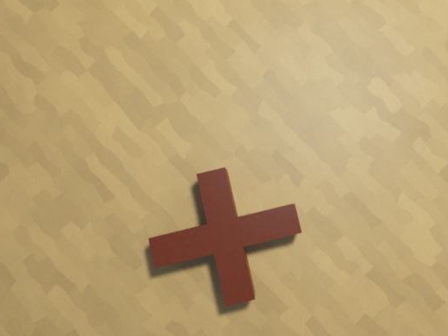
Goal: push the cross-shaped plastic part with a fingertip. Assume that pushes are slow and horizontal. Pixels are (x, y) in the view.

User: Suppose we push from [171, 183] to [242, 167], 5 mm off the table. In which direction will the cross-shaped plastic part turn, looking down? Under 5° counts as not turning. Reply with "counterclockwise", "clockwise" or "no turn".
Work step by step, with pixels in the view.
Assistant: In the view, it goes mostly right.
The center of mass is at [226, 234].
The push's line passes above the center of mass.
Pushing right, above the center of mass, turns it clockwise.
Answer: clockwise
